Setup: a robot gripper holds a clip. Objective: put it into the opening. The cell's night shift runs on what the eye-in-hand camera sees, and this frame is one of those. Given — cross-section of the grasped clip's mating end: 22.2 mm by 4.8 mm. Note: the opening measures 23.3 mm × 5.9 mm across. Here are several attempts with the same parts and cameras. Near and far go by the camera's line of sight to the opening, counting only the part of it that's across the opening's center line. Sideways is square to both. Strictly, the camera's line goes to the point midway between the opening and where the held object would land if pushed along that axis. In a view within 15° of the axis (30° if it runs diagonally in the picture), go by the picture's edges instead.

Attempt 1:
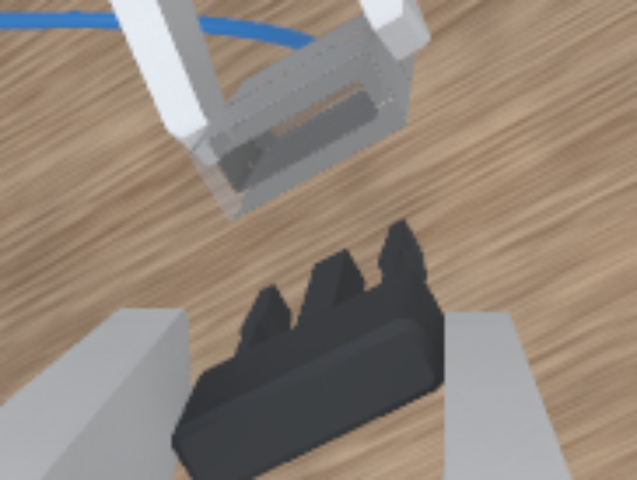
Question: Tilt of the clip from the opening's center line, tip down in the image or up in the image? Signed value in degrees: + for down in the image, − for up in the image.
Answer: +0.1
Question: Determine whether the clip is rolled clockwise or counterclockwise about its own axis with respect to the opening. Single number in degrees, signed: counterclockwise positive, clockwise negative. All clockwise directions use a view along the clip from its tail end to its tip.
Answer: -1.5
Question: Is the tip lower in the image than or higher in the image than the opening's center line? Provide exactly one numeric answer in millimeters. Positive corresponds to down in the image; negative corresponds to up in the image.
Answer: +10.0
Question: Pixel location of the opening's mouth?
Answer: (297, 138)
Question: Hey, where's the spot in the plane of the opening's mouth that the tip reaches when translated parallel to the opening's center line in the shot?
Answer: (355, 208)
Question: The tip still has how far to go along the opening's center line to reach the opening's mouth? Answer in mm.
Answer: Can't tell exactly when looking along the axis: about 26 to 47 mm. A side view would settle it.

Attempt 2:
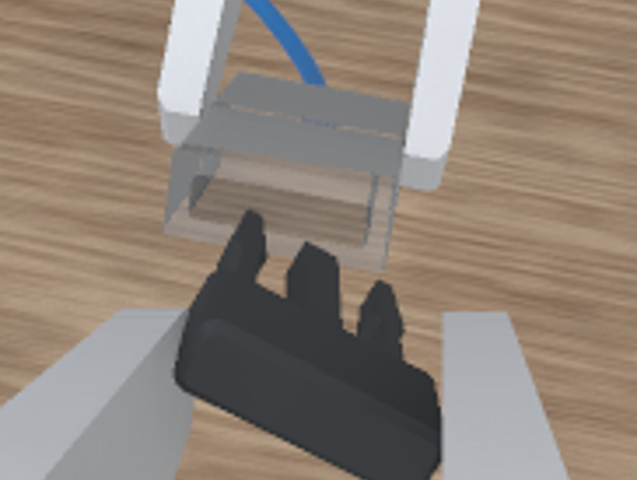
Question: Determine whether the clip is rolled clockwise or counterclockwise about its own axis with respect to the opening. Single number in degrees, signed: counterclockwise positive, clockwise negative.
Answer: -20.8
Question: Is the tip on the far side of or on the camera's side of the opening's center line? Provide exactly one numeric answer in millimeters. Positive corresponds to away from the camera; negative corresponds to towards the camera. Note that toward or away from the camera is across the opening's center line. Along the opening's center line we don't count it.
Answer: +1.0
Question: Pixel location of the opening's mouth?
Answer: (280, 211)
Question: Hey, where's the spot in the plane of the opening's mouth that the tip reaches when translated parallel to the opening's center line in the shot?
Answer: (320, 234)
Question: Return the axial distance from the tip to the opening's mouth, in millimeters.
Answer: 12.4

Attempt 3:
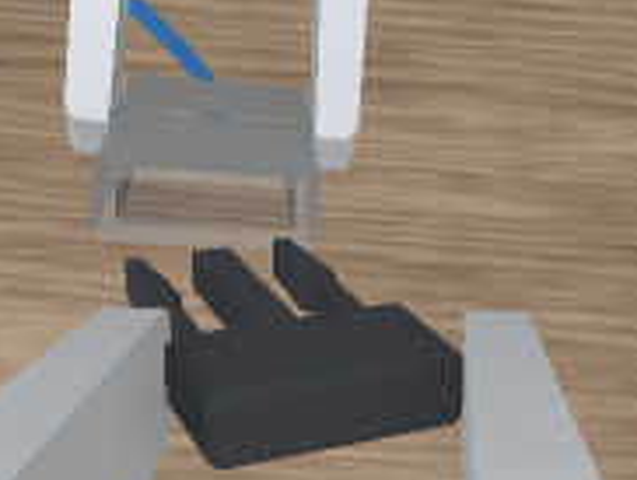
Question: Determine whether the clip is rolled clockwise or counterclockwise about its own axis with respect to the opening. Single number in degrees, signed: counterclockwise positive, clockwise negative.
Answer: +5.5
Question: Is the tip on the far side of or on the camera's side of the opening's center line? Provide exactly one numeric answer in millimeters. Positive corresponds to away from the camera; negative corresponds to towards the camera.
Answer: +1.9
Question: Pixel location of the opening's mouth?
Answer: (206, 205)
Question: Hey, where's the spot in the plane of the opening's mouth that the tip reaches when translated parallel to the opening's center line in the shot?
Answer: (213, 219)
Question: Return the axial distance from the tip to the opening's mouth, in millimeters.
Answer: 19.6

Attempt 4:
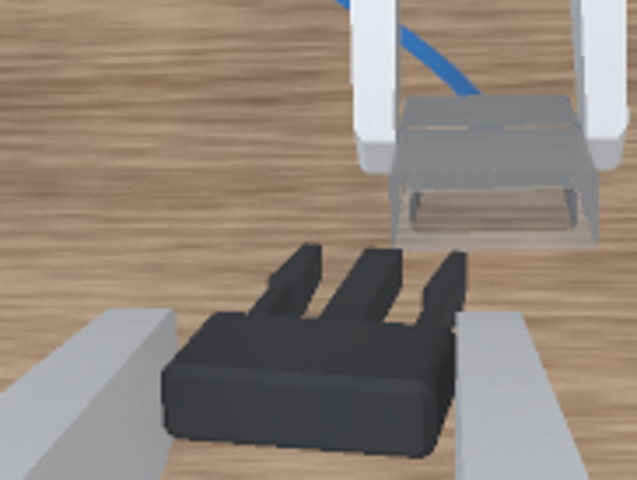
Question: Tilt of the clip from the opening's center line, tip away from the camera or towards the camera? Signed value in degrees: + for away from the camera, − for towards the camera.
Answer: -1.6
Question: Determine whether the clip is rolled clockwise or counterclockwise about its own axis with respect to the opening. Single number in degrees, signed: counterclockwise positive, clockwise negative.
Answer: -1.8
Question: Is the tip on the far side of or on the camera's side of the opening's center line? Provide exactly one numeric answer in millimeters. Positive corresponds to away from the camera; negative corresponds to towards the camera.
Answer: -0.3
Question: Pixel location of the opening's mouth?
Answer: (493, 211)
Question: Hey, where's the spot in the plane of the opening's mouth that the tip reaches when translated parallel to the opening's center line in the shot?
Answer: (395, 204)
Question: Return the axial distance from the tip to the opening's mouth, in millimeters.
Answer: 28.1

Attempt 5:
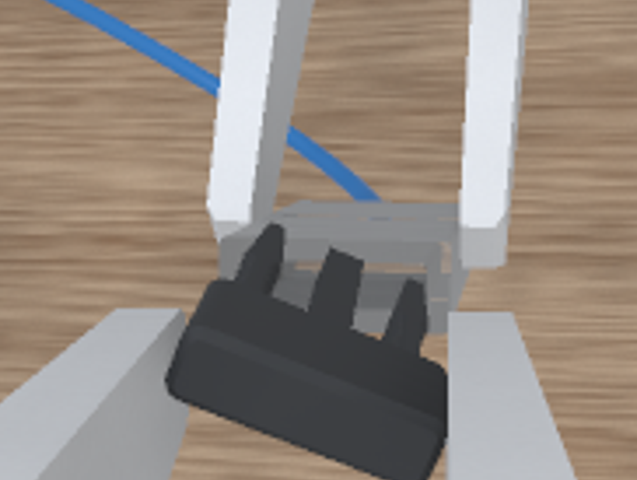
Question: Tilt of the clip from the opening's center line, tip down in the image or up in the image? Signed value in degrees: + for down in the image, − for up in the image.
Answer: -10.3
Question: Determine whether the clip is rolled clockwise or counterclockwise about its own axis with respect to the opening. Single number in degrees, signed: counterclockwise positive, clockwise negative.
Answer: -22.6
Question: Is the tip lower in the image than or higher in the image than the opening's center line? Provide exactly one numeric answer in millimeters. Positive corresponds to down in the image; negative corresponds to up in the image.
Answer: -2.6
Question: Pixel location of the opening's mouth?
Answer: (334, 285)
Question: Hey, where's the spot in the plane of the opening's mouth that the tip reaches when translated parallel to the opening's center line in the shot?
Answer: (345, 264)
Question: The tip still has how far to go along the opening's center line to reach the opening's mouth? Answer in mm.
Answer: Can't tell exactly when looking along the axis: about 3 to 21 mm. A side view would settle it.

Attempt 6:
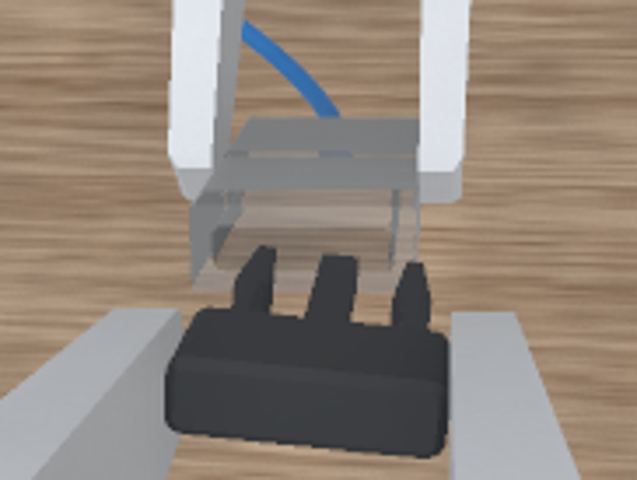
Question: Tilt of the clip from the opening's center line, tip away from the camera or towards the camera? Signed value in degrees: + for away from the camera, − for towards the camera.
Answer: +0.6
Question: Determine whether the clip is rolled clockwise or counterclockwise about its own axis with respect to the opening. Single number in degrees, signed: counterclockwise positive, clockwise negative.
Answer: -5.7
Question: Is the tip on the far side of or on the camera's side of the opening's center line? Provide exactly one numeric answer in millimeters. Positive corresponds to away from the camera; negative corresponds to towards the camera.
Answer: -2.1
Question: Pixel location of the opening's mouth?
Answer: (302, 249)
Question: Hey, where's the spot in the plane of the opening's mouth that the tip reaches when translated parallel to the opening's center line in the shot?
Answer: (346, 245)
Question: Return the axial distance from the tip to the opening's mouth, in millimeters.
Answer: 11.4

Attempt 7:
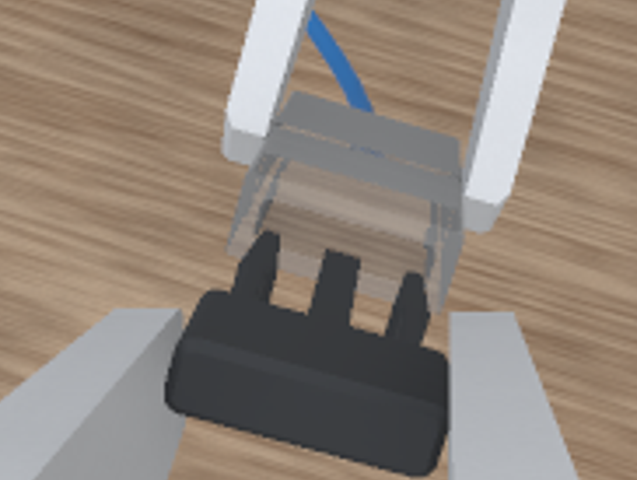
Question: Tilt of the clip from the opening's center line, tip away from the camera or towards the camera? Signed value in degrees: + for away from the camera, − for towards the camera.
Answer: +0.1
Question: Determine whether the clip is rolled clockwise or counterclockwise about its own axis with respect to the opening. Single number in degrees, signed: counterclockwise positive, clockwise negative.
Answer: 0.0
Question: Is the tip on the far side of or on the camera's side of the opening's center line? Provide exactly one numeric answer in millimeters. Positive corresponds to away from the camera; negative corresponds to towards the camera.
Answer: 0.0
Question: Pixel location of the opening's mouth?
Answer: (344, 244)
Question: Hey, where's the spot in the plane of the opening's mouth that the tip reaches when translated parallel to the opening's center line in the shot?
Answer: (344, 244)
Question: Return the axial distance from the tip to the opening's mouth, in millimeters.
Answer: 11.1

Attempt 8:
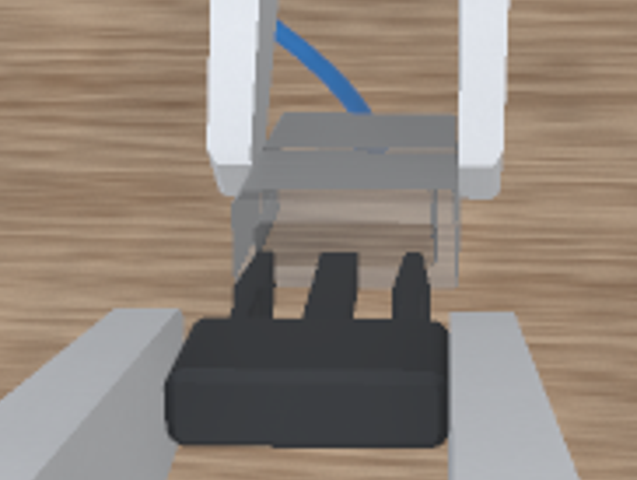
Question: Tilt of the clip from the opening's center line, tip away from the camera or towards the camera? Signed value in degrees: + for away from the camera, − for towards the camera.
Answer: 0.0
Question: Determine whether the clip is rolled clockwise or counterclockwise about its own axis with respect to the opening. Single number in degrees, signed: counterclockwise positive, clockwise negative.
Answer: 0.0
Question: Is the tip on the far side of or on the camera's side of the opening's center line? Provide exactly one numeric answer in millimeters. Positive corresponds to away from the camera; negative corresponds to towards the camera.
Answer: 0.0
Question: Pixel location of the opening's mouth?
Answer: (345, 245)
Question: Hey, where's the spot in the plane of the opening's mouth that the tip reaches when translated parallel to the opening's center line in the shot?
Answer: (345, 245)
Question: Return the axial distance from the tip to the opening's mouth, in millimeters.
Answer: 10.6
